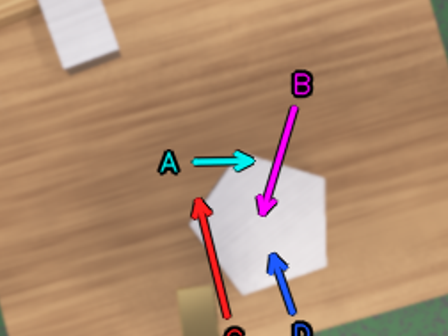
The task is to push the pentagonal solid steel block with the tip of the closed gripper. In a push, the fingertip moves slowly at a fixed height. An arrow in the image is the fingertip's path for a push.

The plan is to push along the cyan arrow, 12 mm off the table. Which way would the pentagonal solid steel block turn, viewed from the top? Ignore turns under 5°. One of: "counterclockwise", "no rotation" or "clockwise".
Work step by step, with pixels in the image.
The push goes from (195, 161) to (251, 160).
In the image, it goes mostly right.
The center of mass is at (261, 222).
The push's line passes above the center of mass.
Pushing right, above the center of mass, turns it clockwise.
Answer: clockwise
